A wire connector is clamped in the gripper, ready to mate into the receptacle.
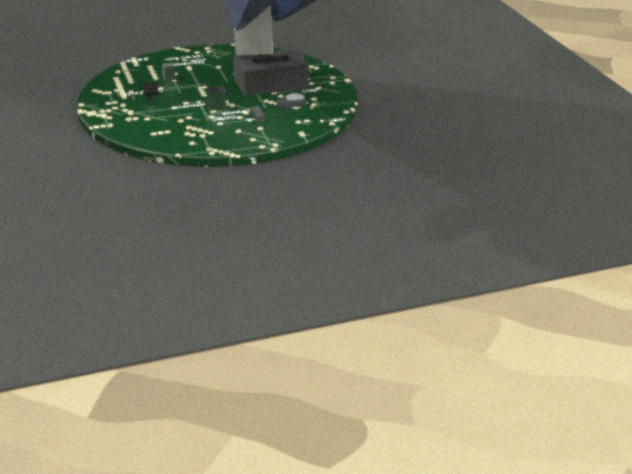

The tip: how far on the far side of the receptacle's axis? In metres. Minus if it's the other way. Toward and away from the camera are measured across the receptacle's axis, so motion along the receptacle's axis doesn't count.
0.0028
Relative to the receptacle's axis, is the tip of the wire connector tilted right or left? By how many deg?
Right, 1.3°
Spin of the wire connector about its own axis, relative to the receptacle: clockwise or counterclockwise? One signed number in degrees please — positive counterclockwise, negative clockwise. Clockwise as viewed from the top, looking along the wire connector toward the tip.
-13.9
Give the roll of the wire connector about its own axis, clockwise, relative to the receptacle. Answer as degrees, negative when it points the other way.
13.9
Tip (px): (254, 52)
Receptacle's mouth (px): (270, 59)
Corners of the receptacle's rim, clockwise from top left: (250, 58), (287, 54), (291, 60), (254, 64)
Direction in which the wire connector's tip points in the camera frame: [0.00, 0.87, 0.50]
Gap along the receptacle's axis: 0.0015 m
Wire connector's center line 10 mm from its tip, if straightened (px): (253, 25)
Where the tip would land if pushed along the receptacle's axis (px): (254, 56)
